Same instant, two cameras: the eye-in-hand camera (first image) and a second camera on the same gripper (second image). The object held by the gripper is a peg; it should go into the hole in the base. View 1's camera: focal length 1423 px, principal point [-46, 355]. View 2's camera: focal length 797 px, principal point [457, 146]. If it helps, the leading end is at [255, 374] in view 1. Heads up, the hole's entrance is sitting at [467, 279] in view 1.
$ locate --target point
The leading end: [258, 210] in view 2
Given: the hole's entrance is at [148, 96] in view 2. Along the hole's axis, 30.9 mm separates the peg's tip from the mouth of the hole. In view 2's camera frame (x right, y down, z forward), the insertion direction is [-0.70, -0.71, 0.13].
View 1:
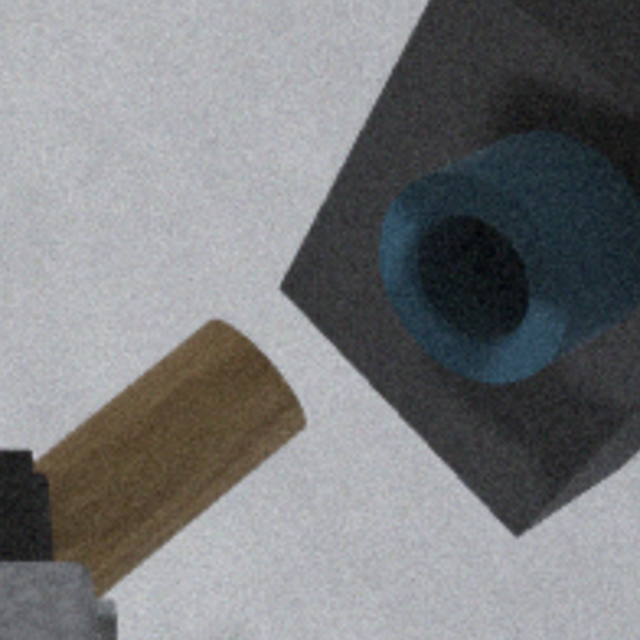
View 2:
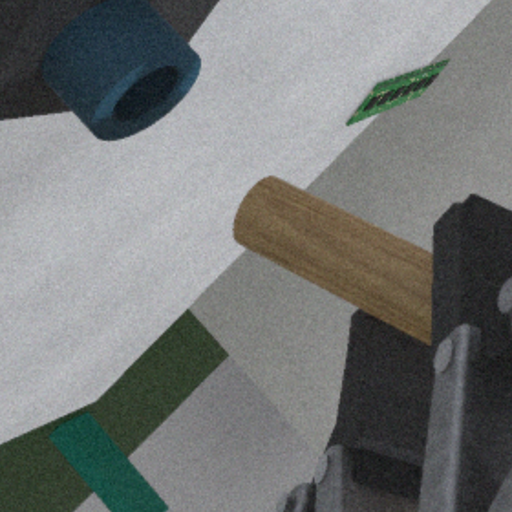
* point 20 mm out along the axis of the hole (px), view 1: [340, 347]
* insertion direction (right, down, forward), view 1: [0.82, -0.37, 0.44]
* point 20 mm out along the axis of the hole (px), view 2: [216, 169]
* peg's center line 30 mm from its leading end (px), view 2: [392, 278]
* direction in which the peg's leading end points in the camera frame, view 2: [-0.87, -0.38, 0.30]
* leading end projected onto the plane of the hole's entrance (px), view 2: [153, 96]
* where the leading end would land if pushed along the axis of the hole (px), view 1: [459, 268]

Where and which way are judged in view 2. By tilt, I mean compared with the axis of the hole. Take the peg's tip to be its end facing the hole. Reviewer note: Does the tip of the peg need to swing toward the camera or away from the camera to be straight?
The tip needs to swing 16° toward the camera.

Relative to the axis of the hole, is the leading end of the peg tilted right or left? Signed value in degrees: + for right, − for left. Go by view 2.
-18

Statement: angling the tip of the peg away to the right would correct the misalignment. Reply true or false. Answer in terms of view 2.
true

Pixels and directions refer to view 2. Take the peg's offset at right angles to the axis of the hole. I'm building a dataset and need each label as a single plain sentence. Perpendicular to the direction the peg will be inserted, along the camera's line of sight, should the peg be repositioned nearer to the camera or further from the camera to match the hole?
It should be repositioned nearer to the camera.

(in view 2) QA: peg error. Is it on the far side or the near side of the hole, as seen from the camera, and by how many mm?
Far side, 2 mm
